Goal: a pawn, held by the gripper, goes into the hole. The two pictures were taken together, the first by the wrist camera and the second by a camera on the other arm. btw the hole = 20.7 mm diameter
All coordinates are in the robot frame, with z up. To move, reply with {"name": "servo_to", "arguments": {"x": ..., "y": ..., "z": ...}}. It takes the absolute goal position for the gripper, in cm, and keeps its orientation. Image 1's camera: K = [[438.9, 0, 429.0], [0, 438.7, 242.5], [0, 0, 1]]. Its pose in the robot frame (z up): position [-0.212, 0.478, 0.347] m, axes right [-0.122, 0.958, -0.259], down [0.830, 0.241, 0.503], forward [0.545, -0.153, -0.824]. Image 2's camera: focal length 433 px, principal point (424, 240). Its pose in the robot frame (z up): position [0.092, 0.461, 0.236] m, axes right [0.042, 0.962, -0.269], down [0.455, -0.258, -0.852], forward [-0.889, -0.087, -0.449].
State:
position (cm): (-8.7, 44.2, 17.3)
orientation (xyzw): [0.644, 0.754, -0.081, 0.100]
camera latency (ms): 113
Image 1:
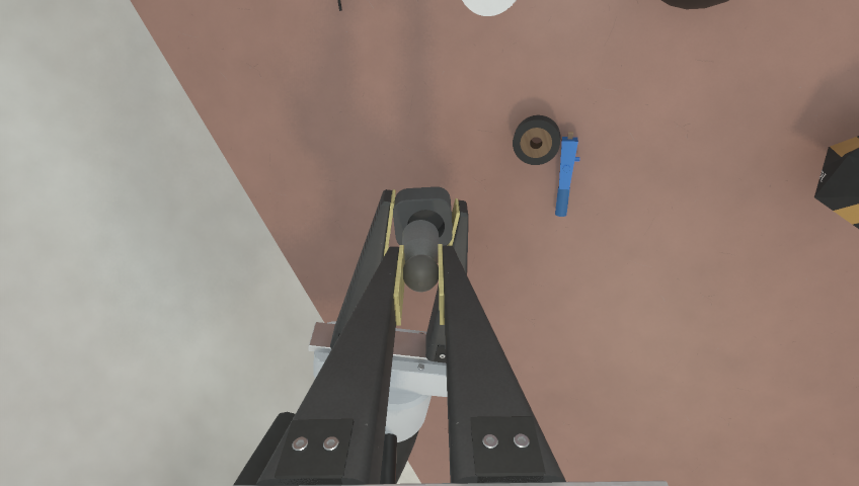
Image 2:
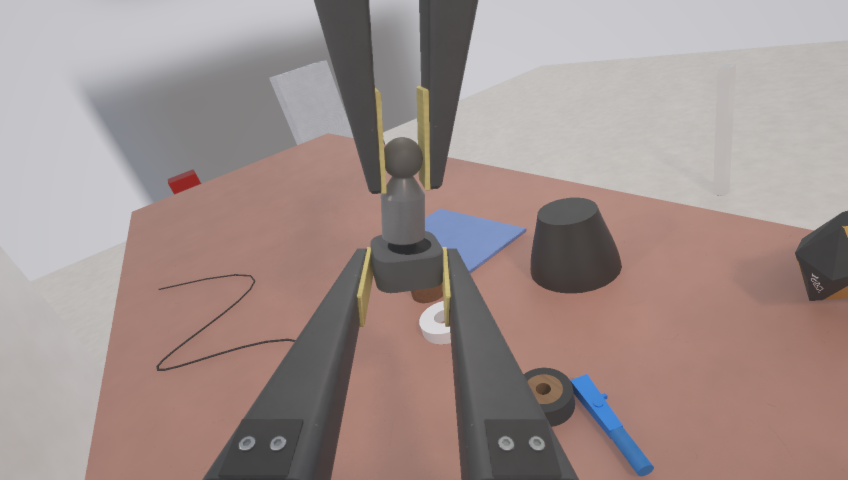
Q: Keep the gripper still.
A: {"name": "servo_to", "arguments": {"x": -8.7, "y": 44.2, "z": 17.3}}

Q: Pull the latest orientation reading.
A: [0.644, 0.754, -0.081, 0.100]

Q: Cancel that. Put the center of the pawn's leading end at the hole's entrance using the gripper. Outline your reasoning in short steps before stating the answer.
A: Now at (-8.7, 44.2, 17.3)
Move by (-0.2, 0.1, -0.6)
x: -8.7 - 0.2 = -8.9
y: 44.2 + 0.1 = 44.3
z: 17.3 - 0.6 = 16.7
Answer: {"name": "servo_to", "arguments": {"x": -8.9, "y": 44.3, "z": 16.7}}
